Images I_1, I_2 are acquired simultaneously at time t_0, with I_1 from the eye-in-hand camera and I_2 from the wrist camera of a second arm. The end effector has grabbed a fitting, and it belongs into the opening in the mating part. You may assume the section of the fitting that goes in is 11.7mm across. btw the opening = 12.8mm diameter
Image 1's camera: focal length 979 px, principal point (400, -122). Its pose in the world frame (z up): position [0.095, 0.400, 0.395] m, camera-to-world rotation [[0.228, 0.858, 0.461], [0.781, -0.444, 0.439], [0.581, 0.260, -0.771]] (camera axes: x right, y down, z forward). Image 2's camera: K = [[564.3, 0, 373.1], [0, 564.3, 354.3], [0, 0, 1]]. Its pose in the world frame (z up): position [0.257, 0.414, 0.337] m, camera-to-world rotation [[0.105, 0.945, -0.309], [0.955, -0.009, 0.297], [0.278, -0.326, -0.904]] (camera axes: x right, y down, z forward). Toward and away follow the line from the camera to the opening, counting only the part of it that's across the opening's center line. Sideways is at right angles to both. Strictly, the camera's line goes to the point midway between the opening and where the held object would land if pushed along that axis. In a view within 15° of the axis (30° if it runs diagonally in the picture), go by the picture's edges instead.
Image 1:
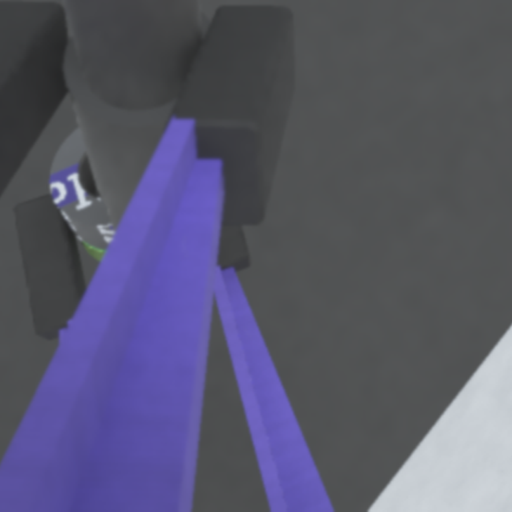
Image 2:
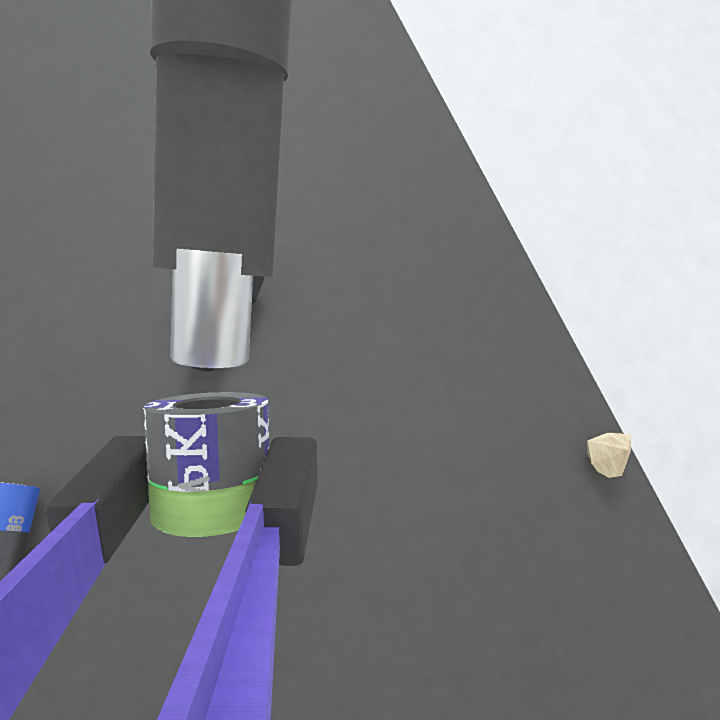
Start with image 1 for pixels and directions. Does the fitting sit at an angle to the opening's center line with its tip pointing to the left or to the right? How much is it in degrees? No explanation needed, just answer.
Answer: left, 5 degrees

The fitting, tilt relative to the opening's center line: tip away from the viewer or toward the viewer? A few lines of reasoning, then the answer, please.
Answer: If it were straight, the fitting would be seen about 23° from end-on
It's seen about 19° from end-on
Its back end leans 23 - 19 = 4° toward the viewer, so its tip points away from the viewer
Answer: away

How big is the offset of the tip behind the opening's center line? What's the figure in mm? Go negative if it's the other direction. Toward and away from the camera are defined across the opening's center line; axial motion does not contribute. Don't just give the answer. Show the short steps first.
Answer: Image 1: tip at (176, 259), opening at (110, 167)
Image 2: tip at (210, 360), opening at (207, 402)
Let g be the gap along the axis, d the offset away from image 1's camera, and s the offset to the right in image 1
s ≈ 3.4 mm
In image 1 it looks -20.5 mm out along the axis: 0.48 g + 0.88 d - 0.01 s = -20.5
In image 2 it looks 6.5 mm out along the axis: 0.98 g + 0.18 d - 0.02 s = 6.5
Solving: g = 12.2 mm, d = -29.9 mm
Answer: -29.9

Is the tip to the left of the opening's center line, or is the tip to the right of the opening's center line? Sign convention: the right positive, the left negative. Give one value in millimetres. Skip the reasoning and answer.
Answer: 3.4

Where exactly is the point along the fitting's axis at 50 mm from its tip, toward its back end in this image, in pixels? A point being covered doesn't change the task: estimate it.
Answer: (157, 142)

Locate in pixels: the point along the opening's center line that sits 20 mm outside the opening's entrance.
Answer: (88, 122)

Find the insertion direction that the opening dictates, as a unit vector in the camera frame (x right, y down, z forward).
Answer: [-0.01, 0.65, 0.76]

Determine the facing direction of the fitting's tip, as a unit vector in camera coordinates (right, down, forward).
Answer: [-0.12, 0.63, 0.76]

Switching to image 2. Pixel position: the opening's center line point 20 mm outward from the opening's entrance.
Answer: (203, 305)

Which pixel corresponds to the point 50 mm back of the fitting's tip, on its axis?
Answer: (223, 11)

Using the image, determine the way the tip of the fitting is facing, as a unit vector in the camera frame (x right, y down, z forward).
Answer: [-0.08, 0.98, 0.17]

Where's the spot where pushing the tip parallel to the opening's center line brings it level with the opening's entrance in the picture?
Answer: (213, 436)

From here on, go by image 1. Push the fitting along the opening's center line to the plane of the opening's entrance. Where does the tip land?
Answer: (186, 282)
